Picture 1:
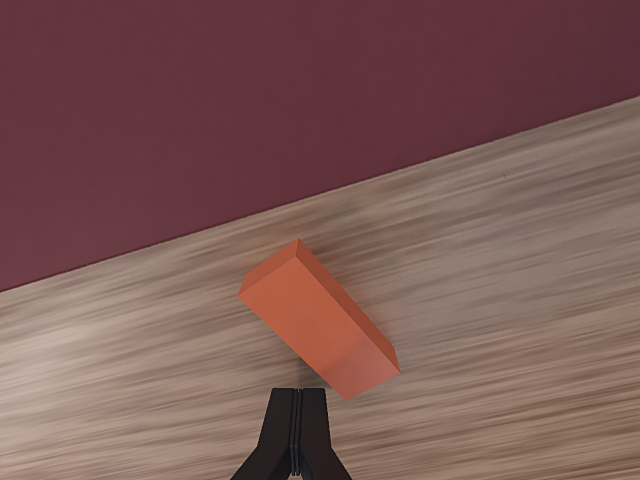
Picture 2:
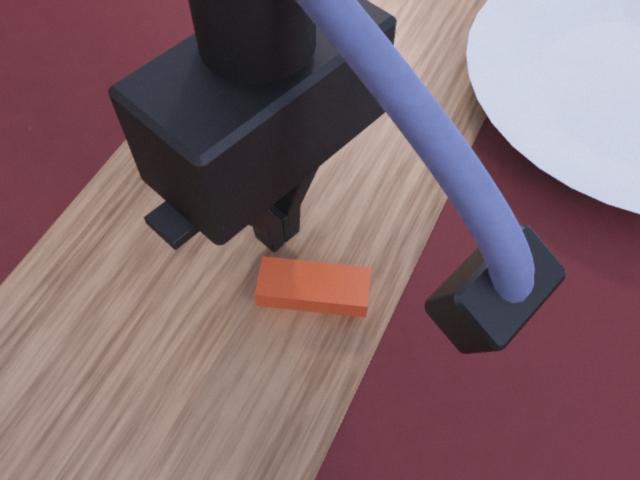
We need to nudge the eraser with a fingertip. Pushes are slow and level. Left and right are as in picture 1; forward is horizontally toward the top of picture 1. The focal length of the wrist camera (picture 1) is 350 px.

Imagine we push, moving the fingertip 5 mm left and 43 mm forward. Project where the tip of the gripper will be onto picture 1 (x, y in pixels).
[282, 314]

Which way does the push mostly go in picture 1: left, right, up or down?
up

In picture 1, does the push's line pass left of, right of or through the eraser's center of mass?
Left of it

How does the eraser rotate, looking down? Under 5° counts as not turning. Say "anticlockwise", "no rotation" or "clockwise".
clockwise
